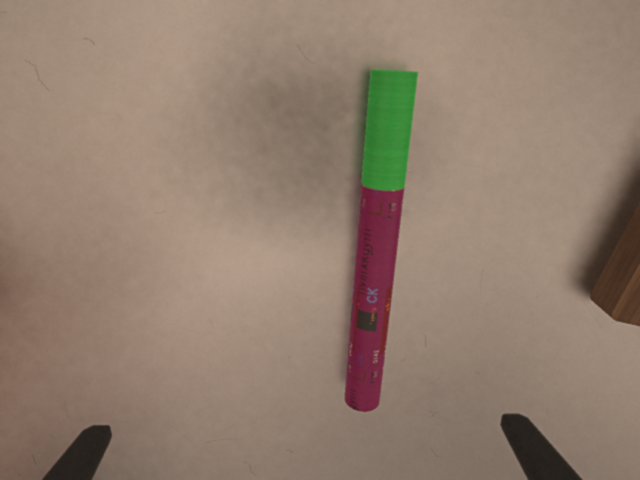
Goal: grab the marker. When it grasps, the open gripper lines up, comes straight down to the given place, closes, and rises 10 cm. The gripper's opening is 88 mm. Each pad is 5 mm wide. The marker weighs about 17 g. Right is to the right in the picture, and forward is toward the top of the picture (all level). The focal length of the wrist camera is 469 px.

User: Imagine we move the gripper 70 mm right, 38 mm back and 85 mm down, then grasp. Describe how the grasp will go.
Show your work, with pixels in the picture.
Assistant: Open fingertips: (367, 347) and (570, 342)
Their height above the table: 10 mm
Way in: a finger hits the marker at (369, 358).
Answer: A finger hits the marker on the way in.

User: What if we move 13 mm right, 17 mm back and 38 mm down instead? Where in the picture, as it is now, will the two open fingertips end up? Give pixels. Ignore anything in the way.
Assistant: (206, 380) and (485, 373)

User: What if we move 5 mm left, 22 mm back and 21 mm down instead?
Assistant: (135, 436) and (445, 427)

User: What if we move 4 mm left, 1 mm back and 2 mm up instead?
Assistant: (92, 440) and (487, 428)

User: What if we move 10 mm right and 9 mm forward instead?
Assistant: (149, 398) and (548, 388)
